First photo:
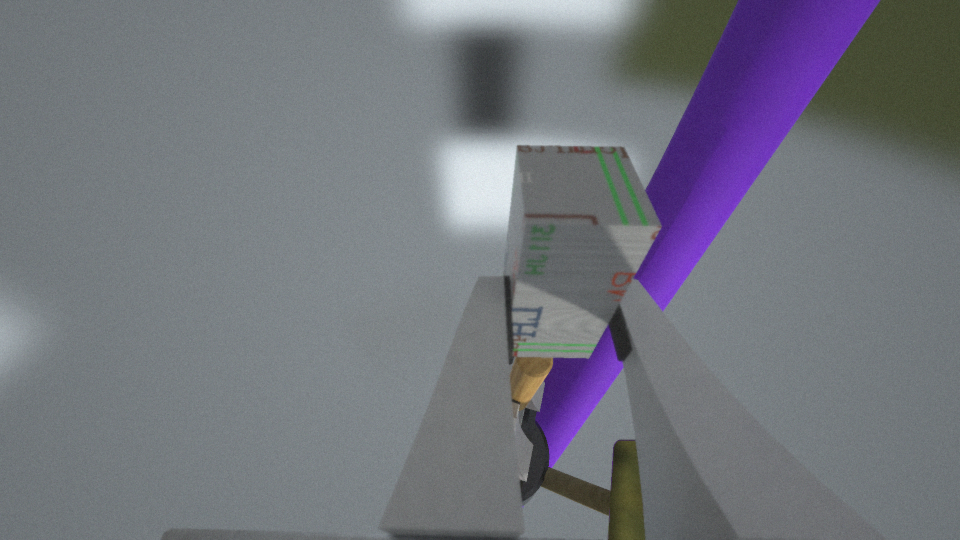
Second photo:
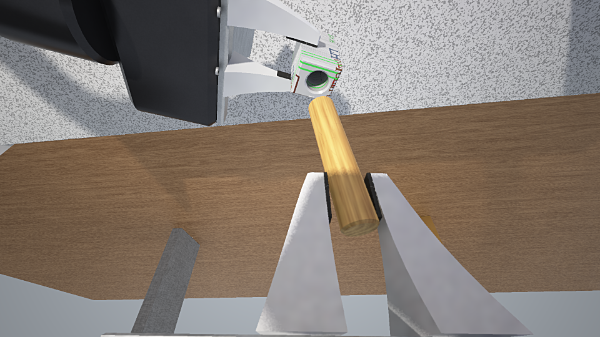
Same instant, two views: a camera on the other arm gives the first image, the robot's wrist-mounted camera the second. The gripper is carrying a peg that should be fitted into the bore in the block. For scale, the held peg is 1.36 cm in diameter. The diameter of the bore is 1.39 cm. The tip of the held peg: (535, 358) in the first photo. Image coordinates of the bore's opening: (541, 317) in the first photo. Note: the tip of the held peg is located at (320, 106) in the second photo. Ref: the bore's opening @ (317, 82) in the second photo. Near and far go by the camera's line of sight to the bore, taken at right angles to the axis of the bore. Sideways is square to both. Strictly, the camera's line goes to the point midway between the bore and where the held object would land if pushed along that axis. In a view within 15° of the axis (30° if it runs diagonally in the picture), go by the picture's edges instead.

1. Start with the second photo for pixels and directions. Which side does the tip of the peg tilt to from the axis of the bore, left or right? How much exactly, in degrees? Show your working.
Tip at (320, 106)
50 mm back along its center line: (346, 184)
If it were straight, that would be at (328, 182)
The difference has a component of 17.3 px right
At about 2.6 px/mm, that's 17.3 / 2.6 = 6.7 mm
Its back end leans asin(6.7 / 50) = 8° that way, so its tip points left
Answer: Left, 8°

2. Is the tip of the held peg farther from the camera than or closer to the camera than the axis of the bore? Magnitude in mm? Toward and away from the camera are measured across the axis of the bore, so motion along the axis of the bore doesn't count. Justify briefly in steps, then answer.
The second photo: tip at (320, 106), bore at (317, 82)
The first photo: tip at (535, 358), bore at (541, 317)
Let g be the gap along the axis, d the offset away from the second photo's camera, and s the offset to the right in the second photo
s ≈ 0.3 mm
In the second photo it looks 11.9 mm out along the axis: 0.49 g + 0.87 d = 11.9
In the first photo it looks 15.0 mm out along the axis: 0.56 g - 0.11 d - 0.82 s = 15.0
Solving: g = 26.9 mm, d = -1.5 mm
Answer: Closer, 1.5 mm

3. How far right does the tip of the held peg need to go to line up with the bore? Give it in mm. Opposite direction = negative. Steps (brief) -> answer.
Tip at (320, 106), bore at (317, 82)
Gap along the axis ≈ 27.1 mm
Pushed straight in, it lands at (317, 80)
Its miss has a component of 0.6 px right
Scale that way ≈ 1.65 px/mm
Offset = 0.6 / 1.65 = 0.4 mm
Answer: -0.4

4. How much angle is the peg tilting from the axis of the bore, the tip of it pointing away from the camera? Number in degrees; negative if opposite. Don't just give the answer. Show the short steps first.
If it were straight, the peg would be seen about 35° from end-on
It's seen about 40° from end-on
Its back end leans 40 - 35 = 5° farther from the camera, so its tip points closer to the camera
Answer: -5
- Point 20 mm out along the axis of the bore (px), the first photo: (533, 347)
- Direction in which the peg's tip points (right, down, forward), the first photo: [0.01, -0.53, -0.85]
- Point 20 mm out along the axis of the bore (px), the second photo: (319, 101)
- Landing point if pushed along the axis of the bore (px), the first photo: (546, 318)

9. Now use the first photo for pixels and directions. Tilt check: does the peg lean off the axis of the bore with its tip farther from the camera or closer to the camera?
Closer

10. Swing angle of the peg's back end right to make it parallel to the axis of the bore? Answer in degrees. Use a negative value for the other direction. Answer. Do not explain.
+3
